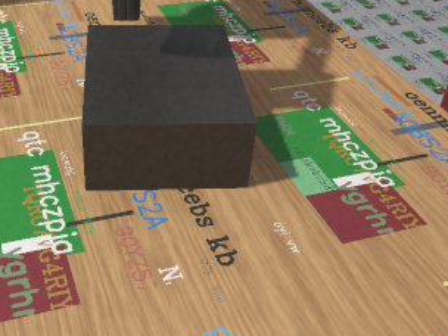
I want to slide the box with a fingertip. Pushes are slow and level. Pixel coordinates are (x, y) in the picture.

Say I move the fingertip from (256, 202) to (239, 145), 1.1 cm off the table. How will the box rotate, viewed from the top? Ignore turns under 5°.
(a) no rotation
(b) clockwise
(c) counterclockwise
c
